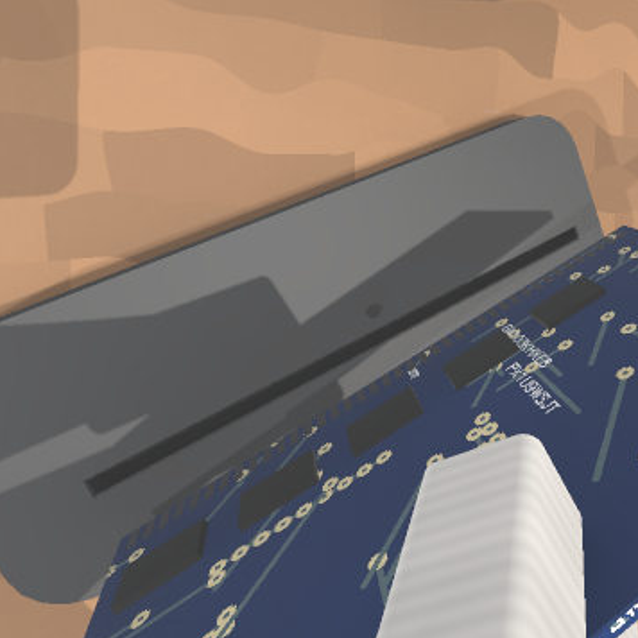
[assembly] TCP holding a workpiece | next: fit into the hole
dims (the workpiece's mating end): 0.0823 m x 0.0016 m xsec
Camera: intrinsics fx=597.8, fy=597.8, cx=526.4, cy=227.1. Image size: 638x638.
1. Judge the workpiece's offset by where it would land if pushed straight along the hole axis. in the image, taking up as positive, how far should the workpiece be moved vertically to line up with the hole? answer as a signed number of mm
+2.8 mm
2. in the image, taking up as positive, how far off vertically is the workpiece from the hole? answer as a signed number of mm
-2.8 mm
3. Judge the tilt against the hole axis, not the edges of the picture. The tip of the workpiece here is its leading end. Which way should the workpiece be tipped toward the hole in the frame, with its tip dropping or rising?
dropping
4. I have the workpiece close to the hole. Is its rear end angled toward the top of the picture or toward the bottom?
Bottom
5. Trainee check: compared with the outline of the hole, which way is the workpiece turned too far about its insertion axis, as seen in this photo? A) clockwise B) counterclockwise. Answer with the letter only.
B
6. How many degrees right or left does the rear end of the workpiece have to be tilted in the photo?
9° right.
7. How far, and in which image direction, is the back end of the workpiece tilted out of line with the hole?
9° to the left
